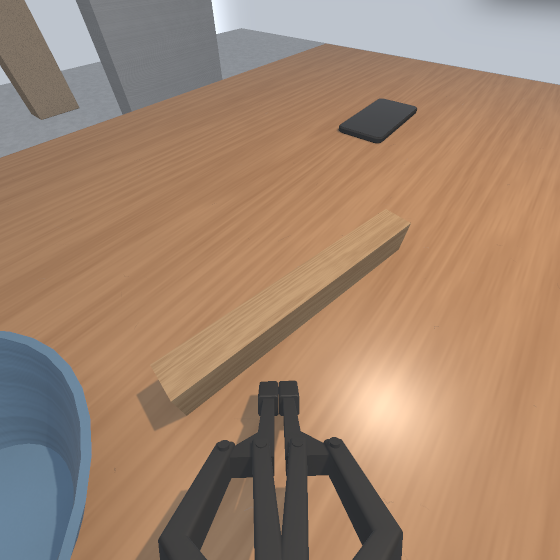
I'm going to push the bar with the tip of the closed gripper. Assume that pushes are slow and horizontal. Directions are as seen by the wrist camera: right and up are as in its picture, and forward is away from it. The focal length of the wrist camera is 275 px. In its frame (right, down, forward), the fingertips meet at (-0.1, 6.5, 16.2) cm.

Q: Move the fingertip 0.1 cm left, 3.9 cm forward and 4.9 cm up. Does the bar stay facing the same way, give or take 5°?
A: No.

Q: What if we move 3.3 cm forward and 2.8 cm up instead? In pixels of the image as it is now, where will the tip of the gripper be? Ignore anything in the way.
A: (278, 332)
